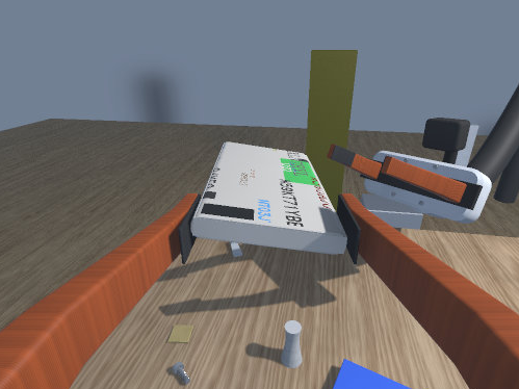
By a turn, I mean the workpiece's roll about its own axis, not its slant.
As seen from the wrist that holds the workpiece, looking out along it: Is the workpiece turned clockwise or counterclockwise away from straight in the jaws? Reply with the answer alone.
Clockwise
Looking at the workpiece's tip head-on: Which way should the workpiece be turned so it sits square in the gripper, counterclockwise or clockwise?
Clockwise
